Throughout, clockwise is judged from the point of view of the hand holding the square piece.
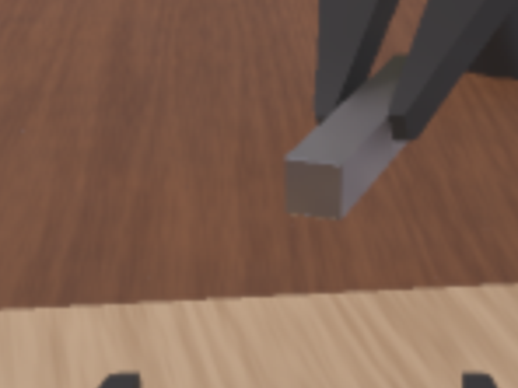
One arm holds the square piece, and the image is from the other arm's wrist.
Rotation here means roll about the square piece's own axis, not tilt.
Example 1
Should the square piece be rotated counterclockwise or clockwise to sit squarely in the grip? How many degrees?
9° clockwise
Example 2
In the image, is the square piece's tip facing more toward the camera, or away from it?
Toward
